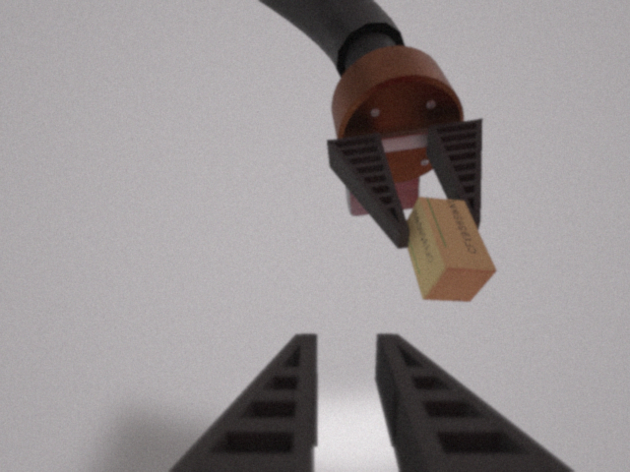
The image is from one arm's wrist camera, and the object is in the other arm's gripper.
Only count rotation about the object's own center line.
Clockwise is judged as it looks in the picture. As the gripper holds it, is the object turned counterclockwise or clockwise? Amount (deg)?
18° clockwise
